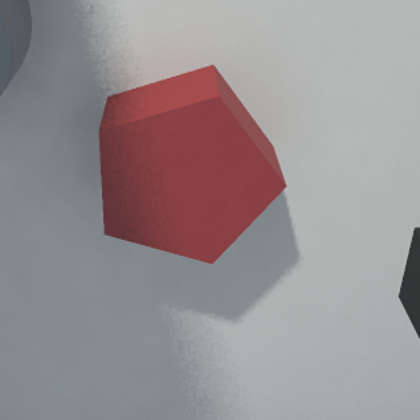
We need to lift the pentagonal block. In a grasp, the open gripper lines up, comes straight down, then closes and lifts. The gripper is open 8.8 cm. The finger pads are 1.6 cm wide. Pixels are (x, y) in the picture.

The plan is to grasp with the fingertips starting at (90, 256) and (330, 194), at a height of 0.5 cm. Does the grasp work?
No.
